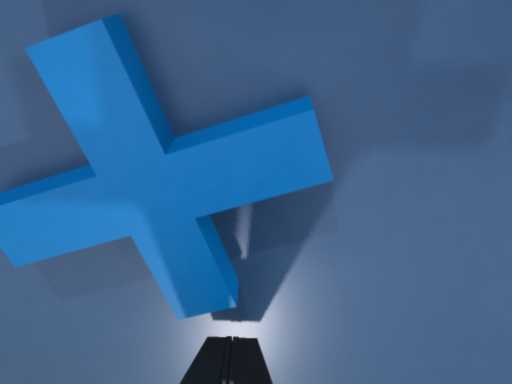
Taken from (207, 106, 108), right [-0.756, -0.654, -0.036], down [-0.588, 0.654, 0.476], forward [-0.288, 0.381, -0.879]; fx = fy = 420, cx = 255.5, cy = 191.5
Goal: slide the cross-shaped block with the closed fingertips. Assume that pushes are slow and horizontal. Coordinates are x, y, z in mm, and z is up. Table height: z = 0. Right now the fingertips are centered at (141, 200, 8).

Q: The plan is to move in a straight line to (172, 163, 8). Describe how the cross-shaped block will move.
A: It slides, and turns counterclockwise by about 15° (seen from above).
